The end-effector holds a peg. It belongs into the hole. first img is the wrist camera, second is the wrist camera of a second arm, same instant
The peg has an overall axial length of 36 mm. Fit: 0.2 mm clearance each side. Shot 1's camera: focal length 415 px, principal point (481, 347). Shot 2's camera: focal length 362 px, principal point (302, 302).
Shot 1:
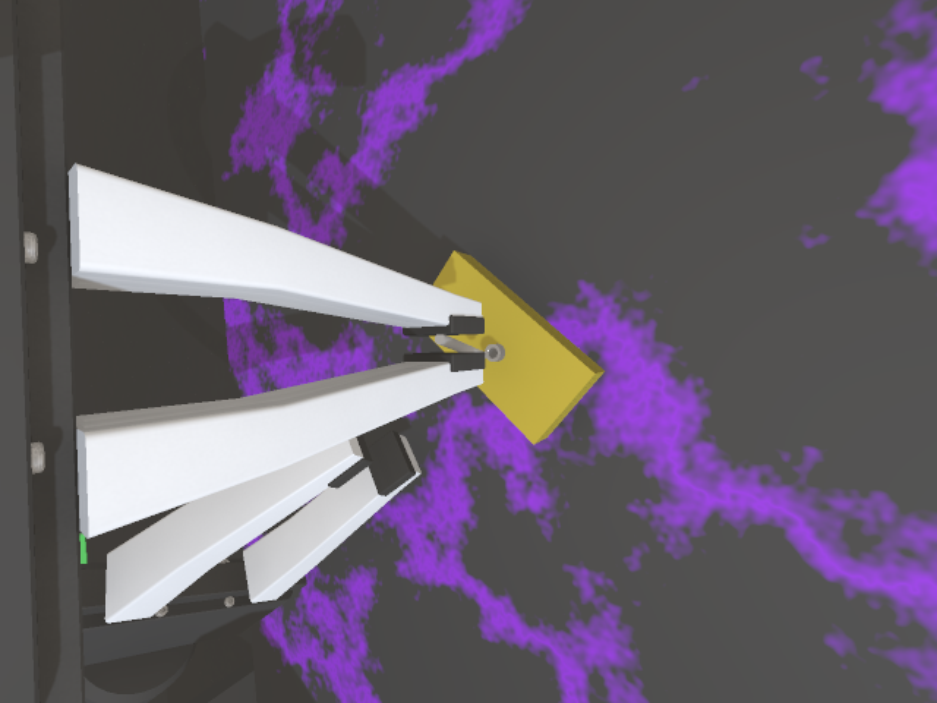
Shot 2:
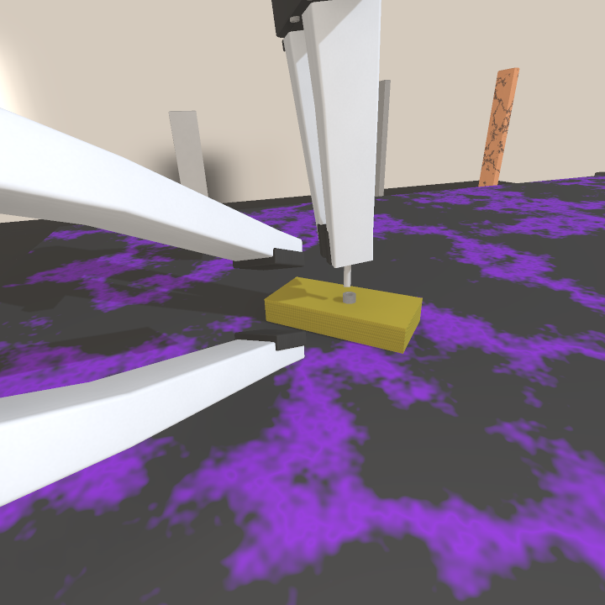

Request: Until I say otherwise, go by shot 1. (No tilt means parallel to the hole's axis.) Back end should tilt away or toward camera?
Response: away
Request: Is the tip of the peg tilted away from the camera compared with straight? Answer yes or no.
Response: yes
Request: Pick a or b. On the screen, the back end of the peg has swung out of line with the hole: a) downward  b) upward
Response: b
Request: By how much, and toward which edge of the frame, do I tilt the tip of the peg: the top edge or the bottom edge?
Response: 12.1° toward the top edge
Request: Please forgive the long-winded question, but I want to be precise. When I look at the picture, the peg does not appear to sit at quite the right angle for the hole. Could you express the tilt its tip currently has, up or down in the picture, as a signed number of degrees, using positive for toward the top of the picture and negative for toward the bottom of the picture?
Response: -12.1°
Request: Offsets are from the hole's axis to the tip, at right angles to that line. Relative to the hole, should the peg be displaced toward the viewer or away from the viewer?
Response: Toward the viewer
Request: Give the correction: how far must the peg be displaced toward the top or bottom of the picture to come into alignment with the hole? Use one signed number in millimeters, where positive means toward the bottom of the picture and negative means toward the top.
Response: -1.1 mm
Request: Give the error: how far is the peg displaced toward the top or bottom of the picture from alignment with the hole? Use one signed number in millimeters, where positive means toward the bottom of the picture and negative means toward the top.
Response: +1.1 mm
